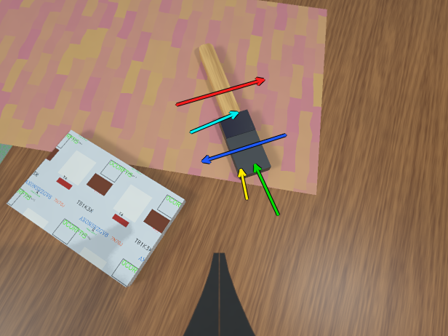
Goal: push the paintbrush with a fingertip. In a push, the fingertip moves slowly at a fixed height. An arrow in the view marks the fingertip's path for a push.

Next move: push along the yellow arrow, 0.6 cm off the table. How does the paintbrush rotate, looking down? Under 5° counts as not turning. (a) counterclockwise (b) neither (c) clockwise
b
